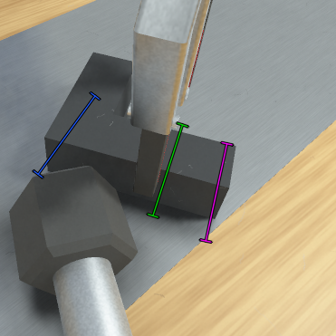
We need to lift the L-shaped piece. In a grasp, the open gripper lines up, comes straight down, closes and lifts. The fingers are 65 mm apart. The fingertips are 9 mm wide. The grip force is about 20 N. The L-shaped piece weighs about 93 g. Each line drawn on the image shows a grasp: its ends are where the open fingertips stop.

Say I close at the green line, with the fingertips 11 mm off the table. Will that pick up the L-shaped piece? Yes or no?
Yes
